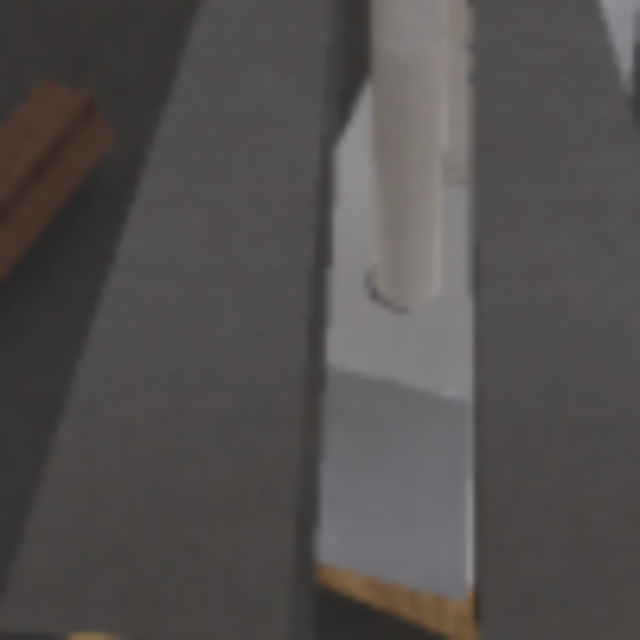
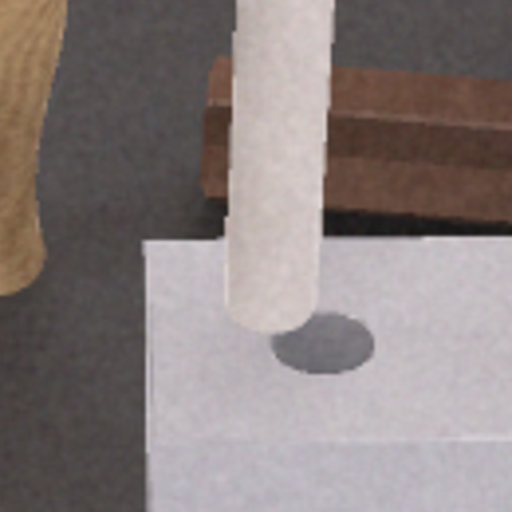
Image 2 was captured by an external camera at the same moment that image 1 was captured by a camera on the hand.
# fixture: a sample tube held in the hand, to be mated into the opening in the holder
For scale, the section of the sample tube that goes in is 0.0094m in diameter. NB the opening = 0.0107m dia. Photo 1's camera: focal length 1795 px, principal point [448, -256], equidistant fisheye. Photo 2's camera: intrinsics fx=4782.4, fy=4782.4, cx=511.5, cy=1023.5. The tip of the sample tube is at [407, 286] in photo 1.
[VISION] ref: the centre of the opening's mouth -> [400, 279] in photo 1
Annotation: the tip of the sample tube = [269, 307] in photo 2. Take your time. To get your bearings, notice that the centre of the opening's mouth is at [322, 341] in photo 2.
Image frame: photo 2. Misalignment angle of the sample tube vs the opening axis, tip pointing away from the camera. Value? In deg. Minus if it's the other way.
0
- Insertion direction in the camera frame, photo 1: [-0.01, 0.82, 0.57]
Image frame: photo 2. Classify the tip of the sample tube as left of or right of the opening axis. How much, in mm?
Left, 5.5 mm
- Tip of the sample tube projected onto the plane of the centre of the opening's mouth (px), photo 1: [407, 313]
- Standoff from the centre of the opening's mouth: 6.5 mm
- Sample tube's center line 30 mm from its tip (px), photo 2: [282, 56]
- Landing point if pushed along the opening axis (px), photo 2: [269, 359]
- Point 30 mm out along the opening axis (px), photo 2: [327, 95]
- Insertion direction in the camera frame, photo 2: [-0.04, 0.71, 0.71]
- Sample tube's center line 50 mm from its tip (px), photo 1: [408, 32]
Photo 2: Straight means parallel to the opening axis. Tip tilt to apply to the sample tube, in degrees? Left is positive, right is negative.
-2°
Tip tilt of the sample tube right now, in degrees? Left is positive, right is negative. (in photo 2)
+2°
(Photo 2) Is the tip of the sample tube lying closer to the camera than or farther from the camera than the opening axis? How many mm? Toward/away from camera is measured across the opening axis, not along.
Closer, 3.3 mm
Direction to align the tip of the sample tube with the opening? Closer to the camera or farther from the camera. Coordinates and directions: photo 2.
Farther
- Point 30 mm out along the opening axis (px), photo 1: [398, 146]
